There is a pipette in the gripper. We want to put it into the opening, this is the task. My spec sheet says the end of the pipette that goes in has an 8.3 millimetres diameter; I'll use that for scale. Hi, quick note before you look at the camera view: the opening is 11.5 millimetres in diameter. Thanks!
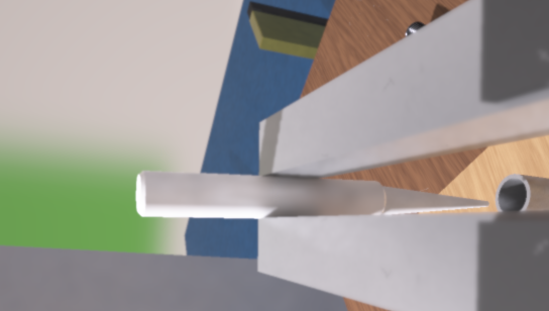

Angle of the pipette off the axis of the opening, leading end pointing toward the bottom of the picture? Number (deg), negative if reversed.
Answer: -4
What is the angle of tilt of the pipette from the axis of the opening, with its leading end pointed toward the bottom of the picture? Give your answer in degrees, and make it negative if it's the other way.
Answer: -4
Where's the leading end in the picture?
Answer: [487, 203]
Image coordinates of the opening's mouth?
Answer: [512, 196]
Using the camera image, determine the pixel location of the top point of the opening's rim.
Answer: [515, 178]
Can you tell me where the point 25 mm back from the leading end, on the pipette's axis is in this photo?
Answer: [416, 201]
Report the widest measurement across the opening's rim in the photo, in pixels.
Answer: 38 px
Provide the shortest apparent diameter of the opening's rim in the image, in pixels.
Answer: 28 px
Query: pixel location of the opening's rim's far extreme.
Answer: [498, 195]
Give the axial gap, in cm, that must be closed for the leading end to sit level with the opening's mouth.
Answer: 1.0 cm
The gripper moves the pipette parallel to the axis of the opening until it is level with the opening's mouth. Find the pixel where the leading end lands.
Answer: [512, 206]
